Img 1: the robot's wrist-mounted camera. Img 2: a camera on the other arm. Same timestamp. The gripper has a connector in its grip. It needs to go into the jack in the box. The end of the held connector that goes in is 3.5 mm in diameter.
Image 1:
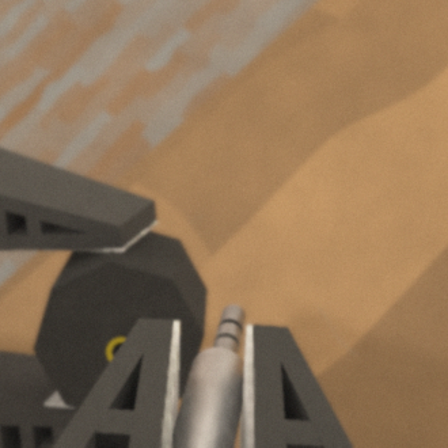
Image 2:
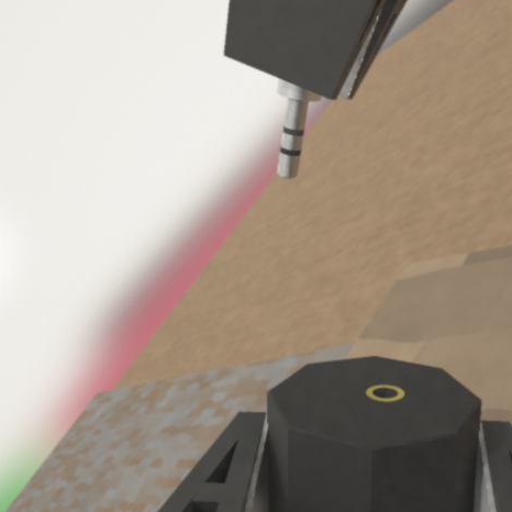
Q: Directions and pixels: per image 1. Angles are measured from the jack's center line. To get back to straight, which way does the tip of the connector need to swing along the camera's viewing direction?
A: Away from the camera
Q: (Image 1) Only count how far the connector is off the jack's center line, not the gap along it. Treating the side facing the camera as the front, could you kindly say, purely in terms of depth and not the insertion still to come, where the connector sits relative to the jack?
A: In front of it
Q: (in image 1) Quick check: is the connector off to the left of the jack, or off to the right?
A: It's off to the right.
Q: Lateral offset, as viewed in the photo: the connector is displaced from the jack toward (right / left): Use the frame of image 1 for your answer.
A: Right
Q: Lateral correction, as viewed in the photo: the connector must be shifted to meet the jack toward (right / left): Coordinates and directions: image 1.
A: Left
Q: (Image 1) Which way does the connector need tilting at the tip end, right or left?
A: Left
